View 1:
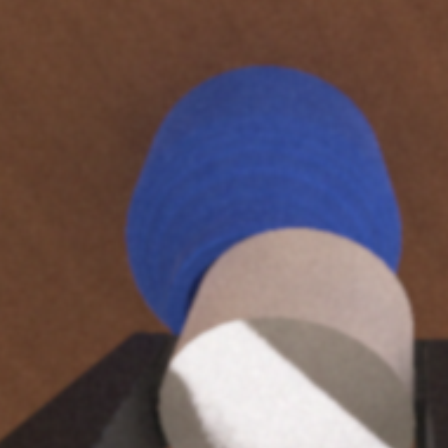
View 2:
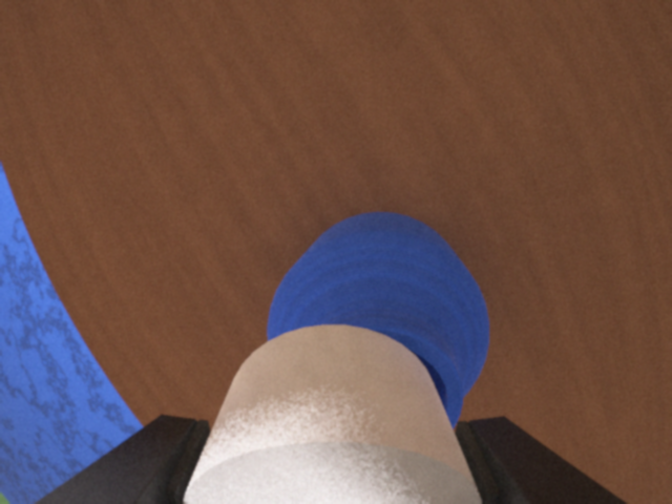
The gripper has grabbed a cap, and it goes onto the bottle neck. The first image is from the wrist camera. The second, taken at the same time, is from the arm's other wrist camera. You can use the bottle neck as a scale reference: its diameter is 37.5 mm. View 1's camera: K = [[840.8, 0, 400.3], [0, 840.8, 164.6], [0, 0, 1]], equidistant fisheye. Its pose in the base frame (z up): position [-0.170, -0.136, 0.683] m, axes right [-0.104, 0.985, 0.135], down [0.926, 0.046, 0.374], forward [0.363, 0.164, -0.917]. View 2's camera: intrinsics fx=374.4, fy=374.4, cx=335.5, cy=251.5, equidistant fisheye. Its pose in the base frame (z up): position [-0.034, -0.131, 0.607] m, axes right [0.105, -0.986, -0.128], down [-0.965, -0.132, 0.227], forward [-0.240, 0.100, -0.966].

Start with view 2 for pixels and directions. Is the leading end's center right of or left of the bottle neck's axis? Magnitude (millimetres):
left, 7.9 mm

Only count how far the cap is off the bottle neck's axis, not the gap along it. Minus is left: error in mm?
-7.9 mm

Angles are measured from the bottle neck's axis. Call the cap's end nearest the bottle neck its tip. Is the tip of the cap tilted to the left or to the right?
The tip is tilted to the left.

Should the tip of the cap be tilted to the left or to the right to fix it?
The tip should be tilted to the right.

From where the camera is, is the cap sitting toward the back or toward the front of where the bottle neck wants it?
back

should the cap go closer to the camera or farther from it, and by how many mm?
closer to the camera, 0.7 mm
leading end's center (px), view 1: (303, 325)
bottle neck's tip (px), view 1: (262, 316)
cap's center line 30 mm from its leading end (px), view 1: (285, 424)
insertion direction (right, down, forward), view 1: [-0.14, -0.37, 0.92]
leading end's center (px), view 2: (332, 417)
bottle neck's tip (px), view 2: (373, 407)
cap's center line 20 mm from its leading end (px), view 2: (332, 492)
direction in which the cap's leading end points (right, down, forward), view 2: [0.00, -0.23, 0.97]
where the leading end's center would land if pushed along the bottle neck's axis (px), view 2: (335, 405)
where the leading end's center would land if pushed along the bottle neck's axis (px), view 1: (302, 314)

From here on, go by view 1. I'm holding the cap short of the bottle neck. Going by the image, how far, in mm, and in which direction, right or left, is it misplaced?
7.9 mm, right

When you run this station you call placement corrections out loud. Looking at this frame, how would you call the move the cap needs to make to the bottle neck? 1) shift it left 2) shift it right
1
